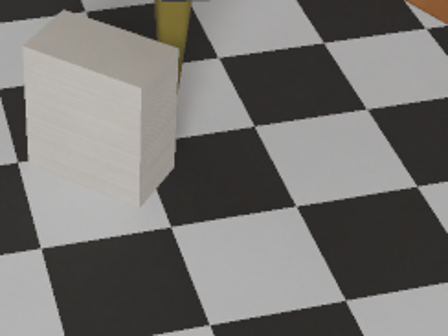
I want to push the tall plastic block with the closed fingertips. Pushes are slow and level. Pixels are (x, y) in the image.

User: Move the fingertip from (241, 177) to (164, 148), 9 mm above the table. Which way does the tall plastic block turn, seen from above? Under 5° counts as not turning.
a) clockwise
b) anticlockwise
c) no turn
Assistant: b

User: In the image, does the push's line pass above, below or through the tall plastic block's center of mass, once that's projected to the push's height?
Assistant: Above it

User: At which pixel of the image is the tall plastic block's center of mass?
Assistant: (100, 108)

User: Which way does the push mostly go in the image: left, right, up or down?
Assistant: left
